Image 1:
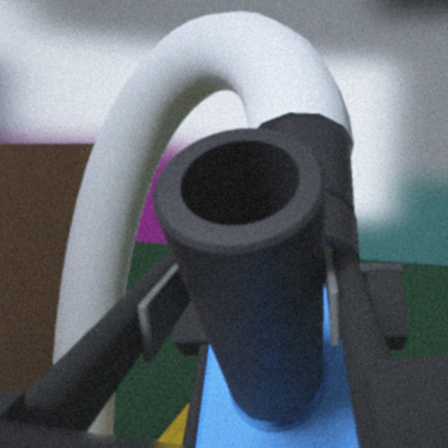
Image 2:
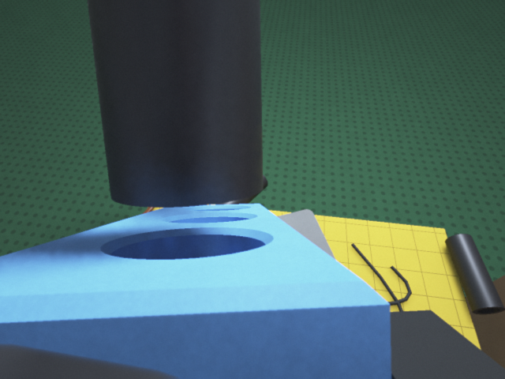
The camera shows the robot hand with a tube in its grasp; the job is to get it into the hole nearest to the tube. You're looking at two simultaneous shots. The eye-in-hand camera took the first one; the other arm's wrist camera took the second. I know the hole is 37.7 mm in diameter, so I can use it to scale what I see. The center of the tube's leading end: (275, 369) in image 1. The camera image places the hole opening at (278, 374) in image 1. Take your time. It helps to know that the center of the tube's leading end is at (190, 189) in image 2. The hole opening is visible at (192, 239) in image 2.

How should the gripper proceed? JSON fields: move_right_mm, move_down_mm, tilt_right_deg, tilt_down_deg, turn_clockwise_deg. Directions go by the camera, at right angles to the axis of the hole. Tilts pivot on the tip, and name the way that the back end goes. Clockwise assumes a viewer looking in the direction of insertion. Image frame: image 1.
{"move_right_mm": 0.0, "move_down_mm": -0.2, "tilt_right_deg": 0, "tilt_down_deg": 10, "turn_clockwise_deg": 0}
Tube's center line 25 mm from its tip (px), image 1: (270, 342)
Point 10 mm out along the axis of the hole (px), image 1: (276, 370)
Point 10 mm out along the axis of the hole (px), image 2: (191, 199)
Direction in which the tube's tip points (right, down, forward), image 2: [0.02, 0.98, 0.19]
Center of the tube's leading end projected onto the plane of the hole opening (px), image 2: (192, 238)
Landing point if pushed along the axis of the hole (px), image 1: (278, 374)
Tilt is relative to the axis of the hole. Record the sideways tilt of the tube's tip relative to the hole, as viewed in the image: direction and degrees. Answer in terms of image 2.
Right, 2.2°
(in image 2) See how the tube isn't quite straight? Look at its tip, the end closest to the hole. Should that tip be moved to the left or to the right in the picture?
Left
